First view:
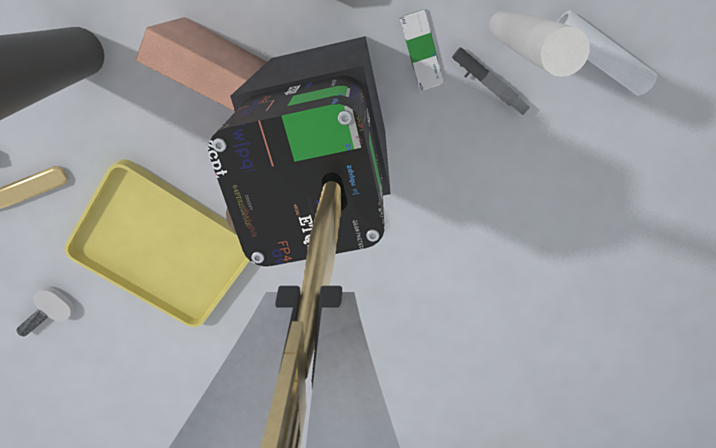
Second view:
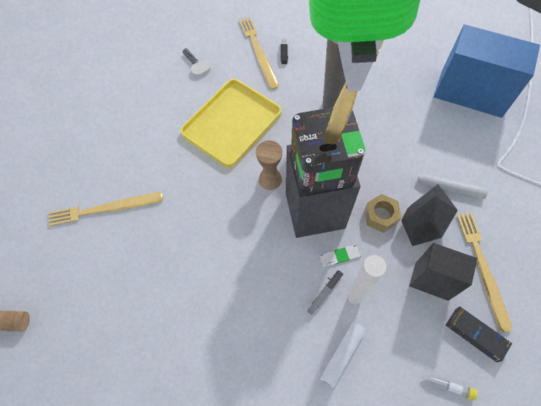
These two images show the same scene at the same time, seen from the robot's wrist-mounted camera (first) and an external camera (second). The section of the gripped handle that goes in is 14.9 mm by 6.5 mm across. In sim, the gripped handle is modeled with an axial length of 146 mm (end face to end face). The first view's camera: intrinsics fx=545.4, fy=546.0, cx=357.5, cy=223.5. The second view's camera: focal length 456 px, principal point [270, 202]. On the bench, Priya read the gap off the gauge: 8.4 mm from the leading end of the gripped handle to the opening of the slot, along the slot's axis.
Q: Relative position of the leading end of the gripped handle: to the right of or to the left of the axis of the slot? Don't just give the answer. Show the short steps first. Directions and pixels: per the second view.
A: Leading end at [330, 142], slot at [328, 147]
Gap along the axis ≈ 8.4 mm
Pushed straight in, it lands at [329, 147]
Its miss has a component of 1.1 px right
Scale that way ≈ 1.1 px/mm
Offset = 1.1 / 1.1 = 1.0 mm
Final answer: right
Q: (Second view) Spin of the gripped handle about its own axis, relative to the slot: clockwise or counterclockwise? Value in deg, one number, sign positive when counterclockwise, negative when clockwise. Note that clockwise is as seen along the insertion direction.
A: -13
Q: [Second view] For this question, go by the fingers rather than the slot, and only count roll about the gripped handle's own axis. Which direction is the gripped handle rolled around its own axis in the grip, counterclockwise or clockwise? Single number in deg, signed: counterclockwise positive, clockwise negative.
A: 0
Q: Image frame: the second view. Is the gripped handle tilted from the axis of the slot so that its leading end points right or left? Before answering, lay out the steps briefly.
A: Leading end at [330, 142]
50 mm back along its center line: [342, 108]
If it were straight, that would be at [336, 108]
The difference has a component of 6.4 px right
At about 1.26 px/mm, that's 6.4 / 1.26 = 5.1 mm
Its rear end leans asin(5.1 / 50) = 6° that way, so its leading end points left
Final answer: left
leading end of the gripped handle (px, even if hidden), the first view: [332, 197]
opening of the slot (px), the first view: [334, 192]
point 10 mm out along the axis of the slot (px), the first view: [333, 202]
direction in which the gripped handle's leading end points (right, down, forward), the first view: [0.01, -0.33, 0.94]
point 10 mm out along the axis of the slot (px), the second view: [329, 141]
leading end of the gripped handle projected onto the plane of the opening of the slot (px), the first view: [333, 189]
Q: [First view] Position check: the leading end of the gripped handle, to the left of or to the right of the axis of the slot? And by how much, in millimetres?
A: left, 0.5 mm
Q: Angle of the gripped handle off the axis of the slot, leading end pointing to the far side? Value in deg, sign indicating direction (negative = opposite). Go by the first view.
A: 6
